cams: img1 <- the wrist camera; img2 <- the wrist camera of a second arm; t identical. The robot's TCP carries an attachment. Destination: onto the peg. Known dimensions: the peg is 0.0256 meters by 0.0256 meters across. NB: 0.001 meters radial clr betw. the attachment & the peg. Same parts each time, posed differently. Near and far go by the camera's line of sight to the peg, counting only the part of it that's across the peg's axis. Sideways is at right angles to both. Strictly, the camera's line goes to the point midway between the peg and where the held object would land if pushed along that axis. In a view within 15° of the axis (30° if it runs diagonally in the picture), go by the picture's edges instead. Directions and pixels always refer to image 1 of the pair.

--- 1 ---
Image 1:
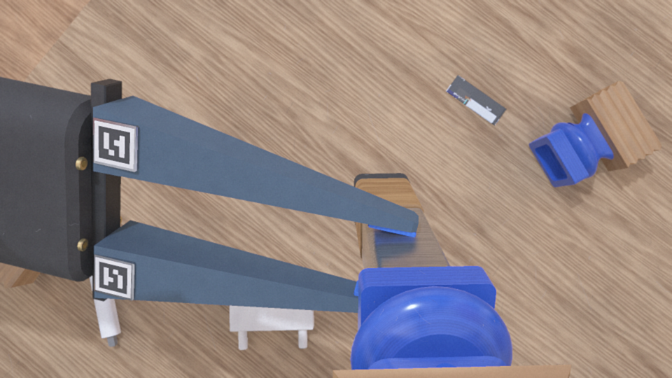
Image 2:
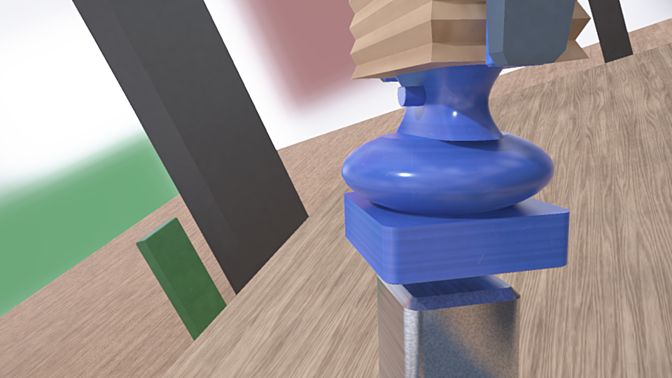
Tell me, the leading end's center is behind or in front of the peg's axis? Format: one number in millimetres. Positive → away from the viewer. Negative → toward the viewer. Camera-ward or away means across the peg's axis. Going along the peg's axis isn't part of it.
0.0
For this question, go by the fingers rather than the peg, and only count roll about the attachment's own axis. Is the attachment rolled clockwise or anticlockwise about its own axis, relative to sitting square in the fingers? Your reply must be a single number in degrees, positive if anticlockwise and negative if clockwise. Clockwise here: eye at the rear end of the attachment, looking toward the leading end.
0
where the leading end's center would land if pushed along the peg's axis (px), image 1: (415, 309)

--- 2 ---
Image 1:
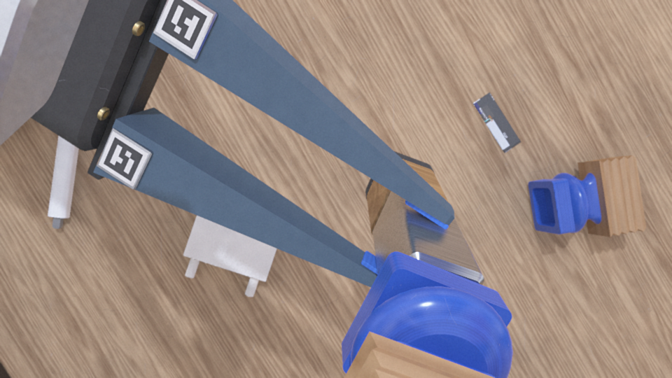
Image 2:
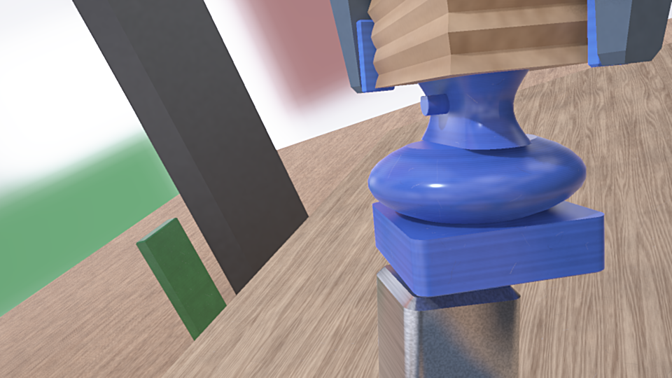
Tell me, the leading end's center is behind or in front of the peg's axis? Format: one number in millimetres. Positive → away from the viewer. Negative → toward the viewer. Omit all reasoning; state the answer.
3.2
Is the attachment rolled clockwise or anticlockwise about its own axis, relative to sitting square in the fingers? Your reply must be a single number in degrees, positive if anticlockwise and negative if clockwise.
-25
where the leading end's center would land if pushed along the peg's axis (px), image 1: (417, 311)

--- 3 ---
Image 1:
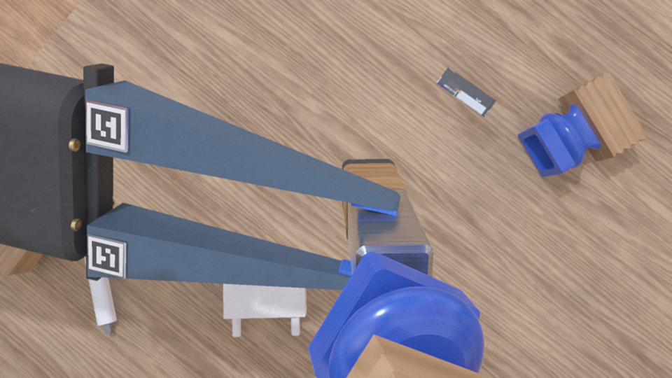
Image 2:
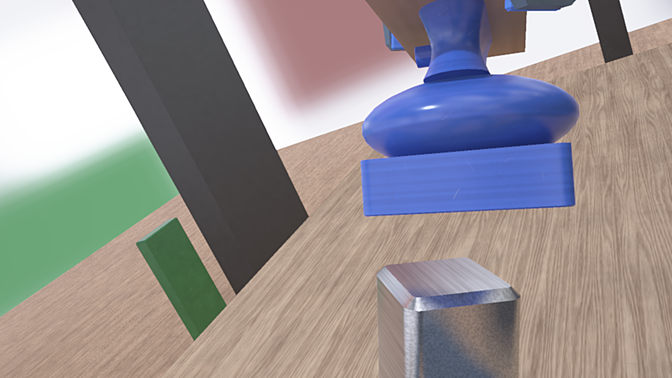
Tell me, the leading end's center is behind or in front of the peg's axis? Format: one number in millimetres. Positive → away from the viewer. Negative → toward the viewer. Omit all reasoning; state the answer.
3.2
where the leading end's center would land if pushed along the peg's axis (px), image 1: (381, 294)

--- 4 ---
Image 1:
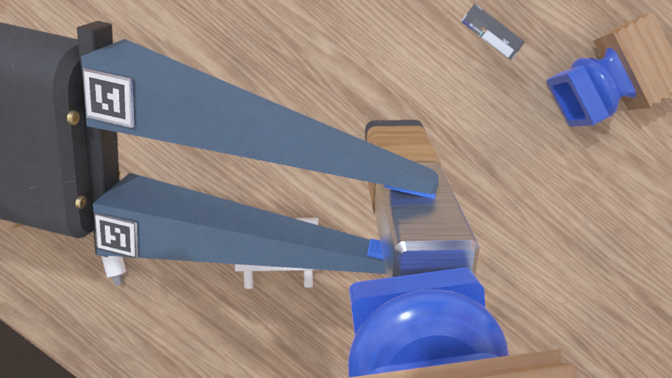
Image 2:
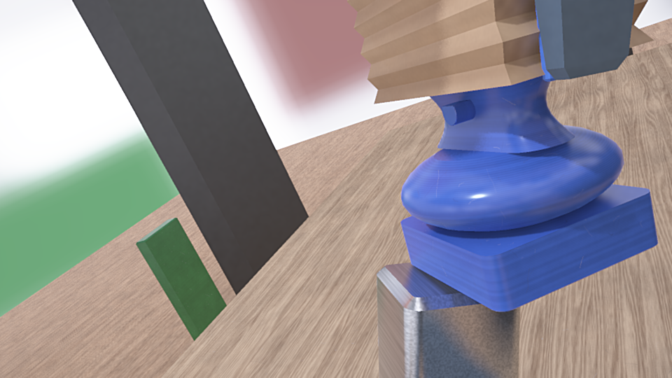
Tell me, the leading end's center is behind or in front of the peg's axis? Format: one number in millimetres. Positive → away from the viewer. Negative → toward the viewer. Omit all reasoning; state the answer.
13.2
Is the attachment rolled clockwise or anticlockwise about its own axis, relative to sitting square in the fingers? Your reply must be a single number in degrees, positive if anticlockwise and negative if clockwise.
7
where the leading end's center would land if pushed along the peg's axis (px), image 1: (412, 318)

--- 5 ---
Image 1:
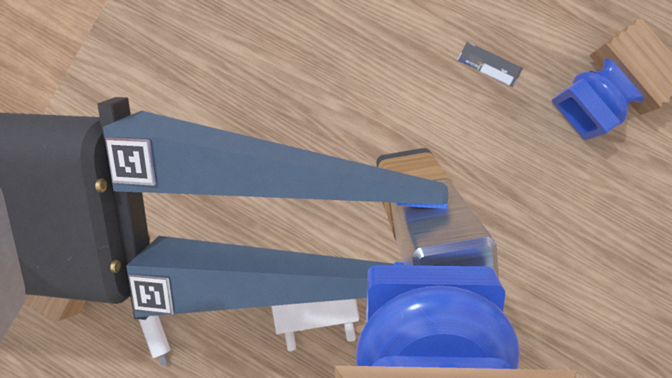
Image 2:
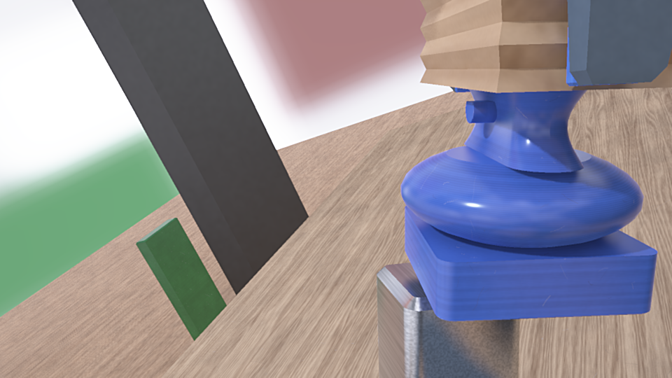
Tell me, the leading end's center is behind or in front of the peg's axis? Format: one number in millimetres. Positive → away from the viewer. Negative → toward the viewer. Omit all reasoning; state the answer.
6.6
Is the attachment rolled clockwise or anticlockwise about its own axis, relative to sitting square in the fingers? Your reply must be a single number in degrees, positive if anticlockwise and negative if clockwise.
0
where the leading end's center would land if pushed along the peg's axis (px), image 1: (425, 314)

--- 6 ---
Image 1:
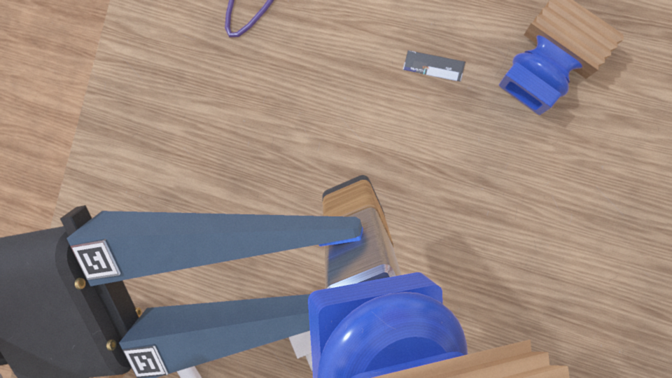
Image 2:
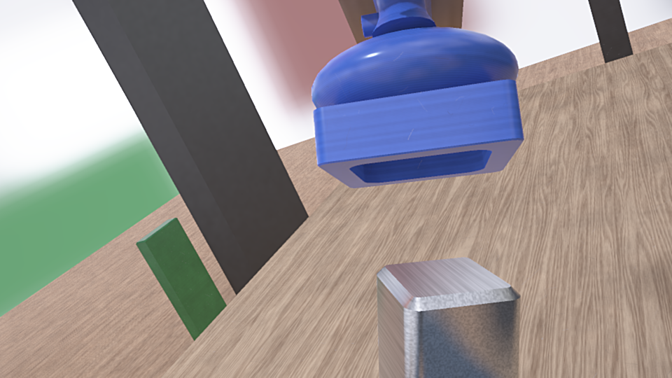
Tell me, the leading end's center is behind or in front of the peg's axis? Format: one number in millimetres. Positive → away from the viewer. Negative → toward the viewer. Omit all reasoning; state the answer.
-4.9
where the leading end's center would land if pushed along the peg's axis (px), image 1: (363, 295)
